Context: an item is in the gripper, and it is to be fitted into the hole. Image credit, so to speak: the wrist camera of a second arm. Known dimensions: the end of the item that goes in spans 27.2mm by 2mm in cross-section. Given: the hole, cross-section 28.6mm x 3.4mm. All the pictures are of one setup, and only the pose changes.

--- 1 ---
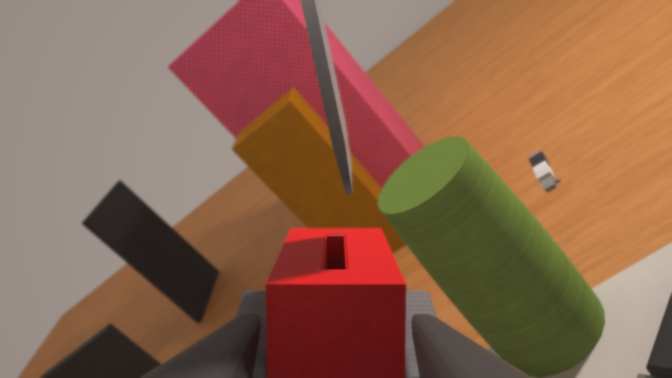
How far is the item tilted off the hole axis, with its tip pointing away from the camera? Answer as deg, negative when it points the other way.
7
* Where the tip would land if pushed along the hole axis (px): (348, 246)

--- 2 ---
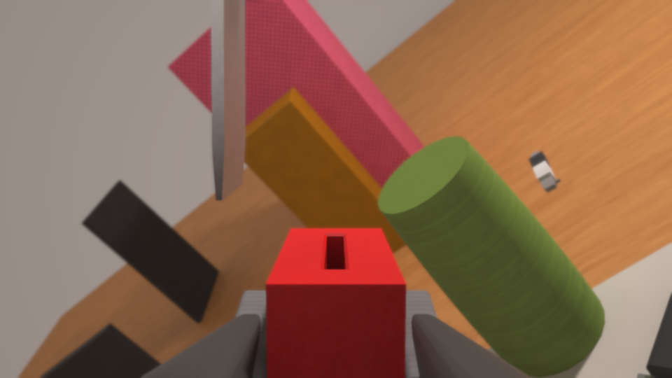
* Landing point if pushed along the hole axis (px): (231, 242)

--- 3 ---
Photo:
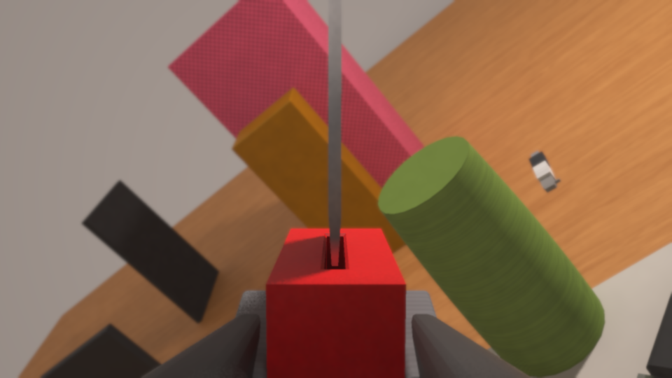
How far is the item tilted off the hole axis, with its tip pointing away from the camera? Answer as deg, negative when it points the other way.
0
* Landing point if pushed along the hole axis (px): (335, 248)

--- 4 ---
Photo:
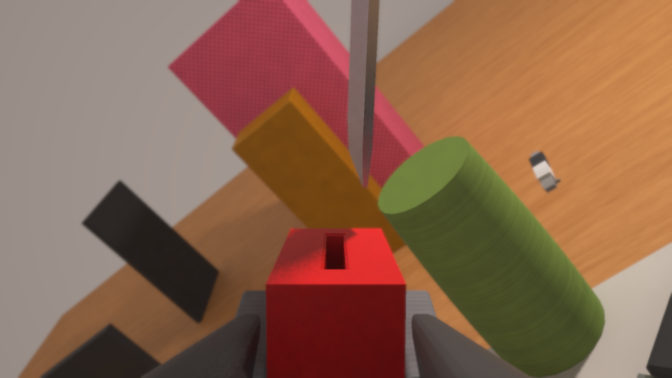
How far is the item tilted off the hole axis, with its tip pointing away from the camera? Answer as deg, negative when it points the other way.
15
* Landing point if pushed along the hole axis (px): (356, 221)

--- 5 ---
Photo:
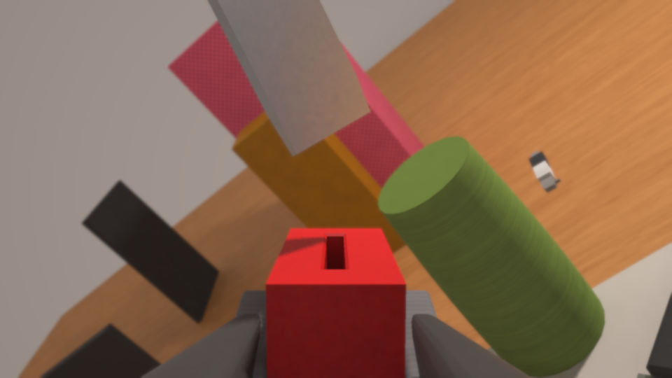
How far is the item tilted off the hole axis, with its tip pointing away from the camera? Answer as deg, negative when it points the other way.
2
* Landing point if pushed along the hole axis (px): (335, 241)

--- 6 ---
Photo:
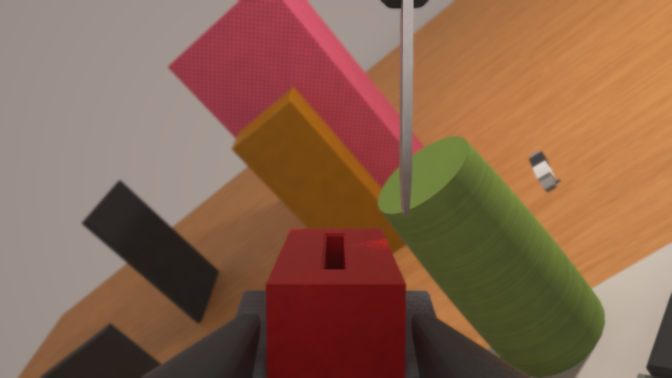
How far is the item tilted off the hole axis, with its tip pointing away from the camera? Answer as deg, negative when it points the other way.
-4
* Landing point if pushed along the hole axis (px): (404, 223)

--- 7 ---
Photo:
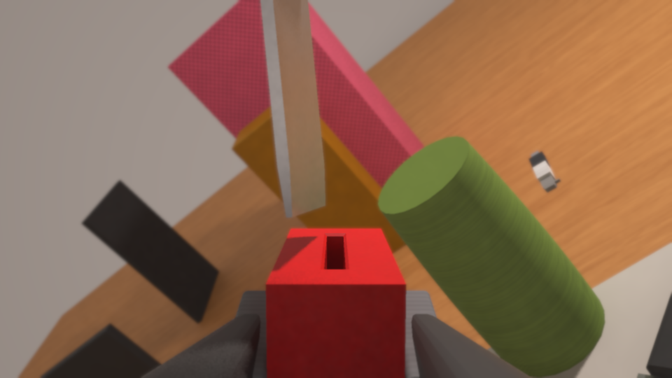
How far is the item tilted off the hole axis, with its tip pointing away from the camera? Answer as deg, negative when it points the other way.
-5
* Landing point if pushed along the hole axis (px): (308, 248)

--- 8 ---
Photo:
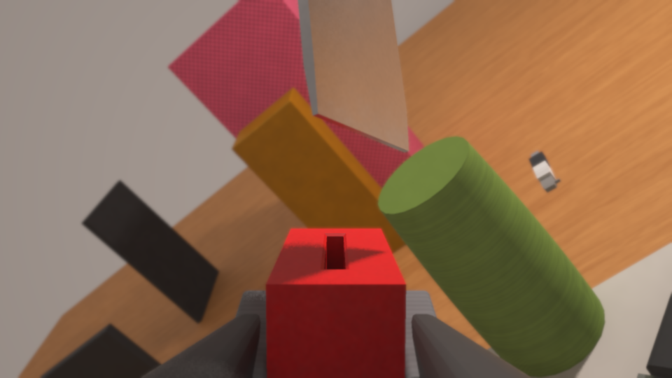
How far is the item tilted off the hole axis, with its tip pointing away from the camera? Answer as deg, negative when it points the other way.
-21
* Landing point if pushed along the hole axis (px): (365, 259)
